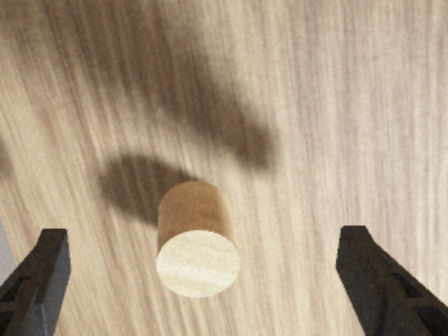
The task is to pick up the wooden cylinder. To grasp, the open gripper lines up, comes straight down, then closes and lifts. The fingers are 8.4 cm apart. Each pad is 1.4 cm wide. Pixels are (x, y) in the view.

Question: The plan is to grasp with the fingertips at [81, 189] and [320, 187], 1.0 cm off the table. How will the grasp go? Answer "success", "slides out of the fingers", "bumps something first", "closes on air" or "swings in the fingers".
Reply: slides out of the fingers
